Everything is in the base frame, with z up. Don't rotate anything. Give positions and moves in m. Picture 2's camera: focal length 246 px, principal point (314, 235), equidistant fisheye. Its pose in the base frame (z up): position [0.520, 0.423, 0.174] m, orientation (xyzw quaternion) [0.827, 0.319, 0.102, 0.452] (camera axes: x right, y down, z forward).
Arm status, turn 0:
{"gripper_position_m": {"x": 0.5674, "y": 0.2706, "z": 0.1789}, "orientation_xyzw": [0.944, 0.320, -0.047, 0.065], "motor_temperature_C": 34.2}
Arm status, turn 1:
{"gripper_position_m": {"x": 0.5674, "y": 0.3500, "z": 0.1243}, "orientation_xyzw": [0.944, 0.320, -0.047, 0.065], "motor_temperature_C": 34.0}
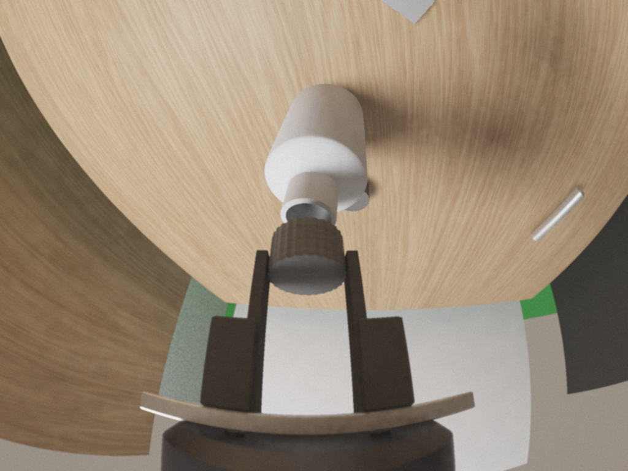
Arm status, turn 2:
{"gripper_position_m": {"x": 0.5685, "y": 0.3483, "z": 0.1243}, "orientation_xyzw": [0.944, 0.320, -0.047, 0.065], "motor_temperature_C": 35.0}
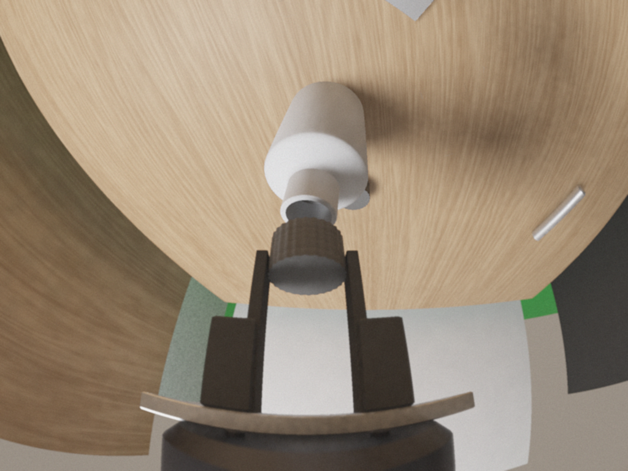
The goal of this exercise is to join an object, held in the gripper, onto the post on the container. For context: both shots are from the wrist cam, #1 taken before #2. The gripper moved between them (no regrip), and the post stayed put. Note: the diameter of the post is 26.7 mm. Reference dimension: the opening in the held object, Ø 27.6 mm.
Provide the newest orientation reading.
[0.944, 0.320, -0.047, 0.065]

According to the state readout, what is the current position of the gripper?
{"x": 0.5685, "y": 0.3483, "z": 0.1243}

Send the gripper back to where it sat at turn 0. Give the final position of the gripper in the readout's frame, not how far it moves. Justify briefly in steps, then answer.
Now at {"x": 0.5685, "y": 0.3483, "z": 0.1243}
Move by {"x": -0.0011, "y": -0.0777, "z": 0.0546}
x: 0.5685 - 0.0011 = 0.5674
y: 0.3483 - 0.0777 = 0.2706
z: 0.1243 + 0.0546 = 0.1789
=> {"x": 0.5674, "y": 0.2706, "z": 0.1789}
